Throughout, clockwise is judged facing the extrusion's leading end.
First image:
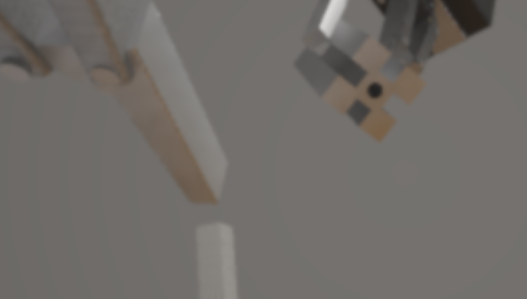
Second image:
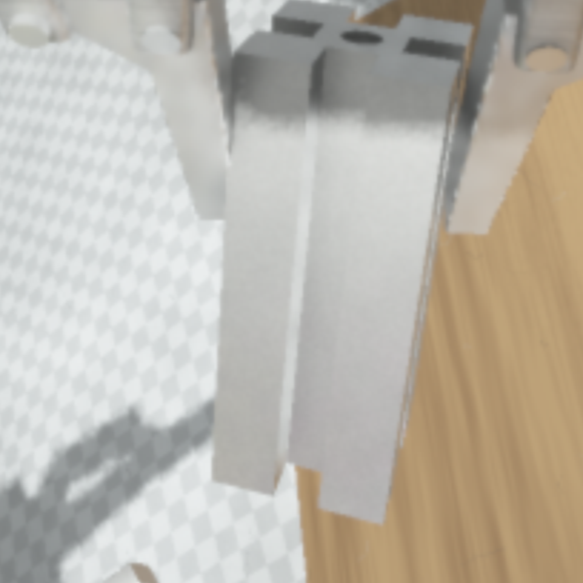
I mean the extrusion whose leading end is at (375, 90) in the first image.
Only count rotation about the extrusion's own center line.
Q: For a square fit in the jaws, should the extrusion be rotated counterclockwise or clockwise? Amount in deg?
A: clockwise, 11°

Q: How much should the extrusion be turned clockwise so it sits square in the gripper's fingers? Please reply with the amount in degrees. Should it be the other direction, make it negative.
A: 11
